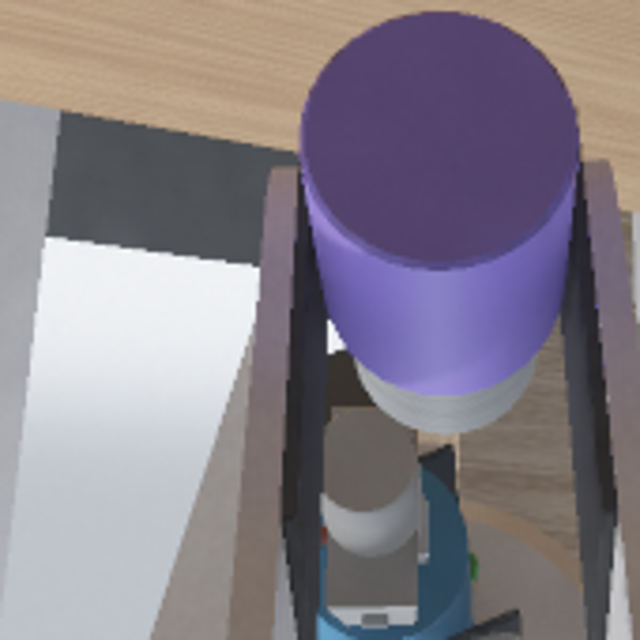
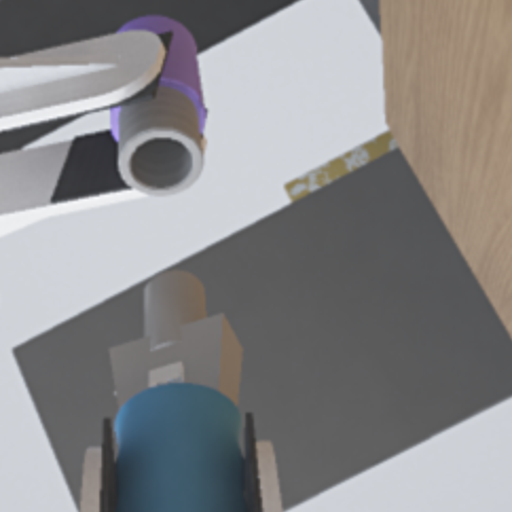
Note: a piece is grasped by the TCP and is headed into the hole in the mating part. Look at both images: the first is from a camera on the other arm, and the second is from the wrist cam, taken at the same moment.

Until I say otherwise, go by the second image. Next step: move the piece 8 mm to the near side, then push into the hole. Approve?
No. Tilt the piece's tail end 2° right, pivoting on its tip. Then make that move, and guide it straight in.
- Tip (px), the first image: [364, 459]
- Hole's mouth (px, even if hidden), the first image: [445, 340]
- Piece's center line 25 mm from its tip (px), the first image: [380, 540]
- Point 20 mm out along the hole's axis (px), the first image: [448, 418]
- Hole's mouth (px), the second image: [161, 164]
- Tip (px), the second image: [174, 291]
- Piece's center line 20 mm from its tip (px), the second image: [177, 384]
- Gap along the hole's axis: 24 mm
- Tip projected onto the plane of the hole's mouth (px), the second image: [166, 199]
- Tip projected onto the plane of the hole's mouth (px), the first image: [349, 369]
